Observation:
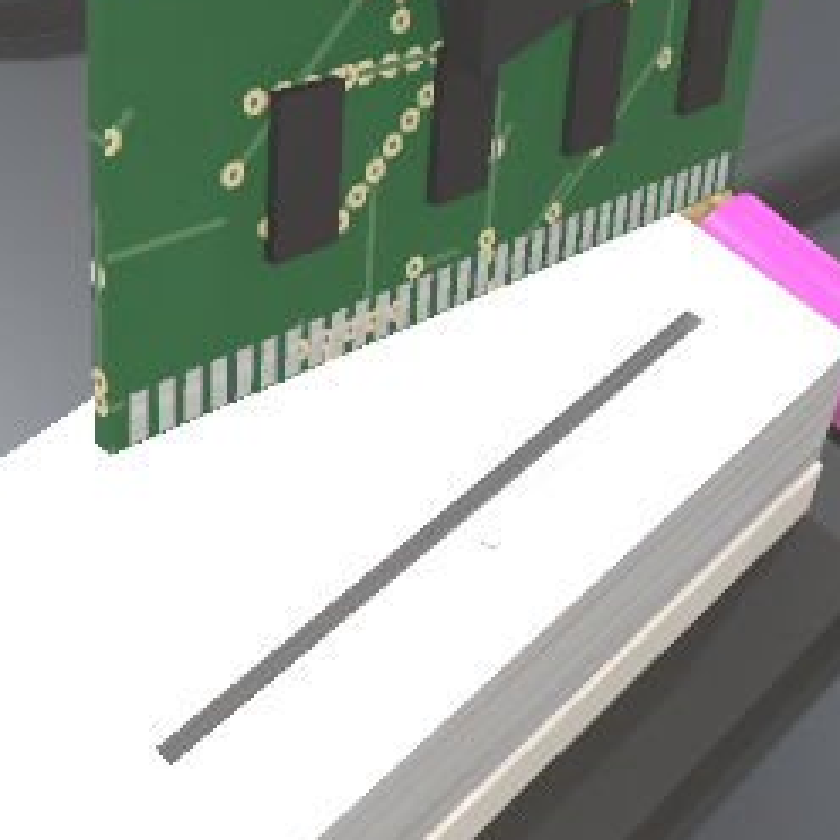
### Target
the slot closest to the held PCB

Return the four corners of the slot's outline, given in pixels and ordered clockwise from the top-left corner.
[161, 741], [683, 312], [699, 324], [177, 760]
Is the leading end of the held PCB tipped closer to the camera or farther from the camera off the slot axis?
closer
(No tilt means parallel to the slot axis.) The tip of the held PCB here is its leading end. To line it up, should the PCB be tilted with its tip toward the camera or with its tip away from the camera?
Tilt it 21° with its tip away from the camera.
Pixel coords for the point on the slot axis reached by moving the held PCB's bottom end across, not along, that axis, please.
[470, 293]
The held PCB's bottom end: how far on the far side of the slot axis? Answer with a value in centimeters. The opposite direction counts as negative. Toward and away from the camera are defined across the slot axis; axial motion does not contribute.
0.0
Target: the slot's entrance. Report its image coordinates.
[460, 509]
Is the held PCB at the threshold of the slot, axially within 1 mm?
no
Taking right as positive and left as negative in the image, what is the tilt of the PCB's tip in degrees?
-2°
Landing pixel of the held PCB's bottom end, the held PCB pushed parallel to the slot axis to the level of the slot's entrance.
[462, 511]
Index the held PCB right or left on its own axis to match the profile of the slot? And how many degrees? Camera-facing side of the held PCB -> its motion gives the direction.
0°
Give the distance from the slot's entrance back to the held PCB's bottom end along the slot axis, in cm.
3.0
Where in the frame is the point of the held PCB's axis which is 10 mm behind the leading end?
[482, 174]
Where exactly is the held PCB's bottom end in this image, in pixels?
[471, 295]
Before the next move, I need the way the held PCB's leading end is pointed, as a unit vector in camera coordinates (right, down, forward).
[-0.09, 0.91, 0.40]
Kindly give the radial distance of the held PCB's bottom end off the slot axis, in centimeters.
0.0
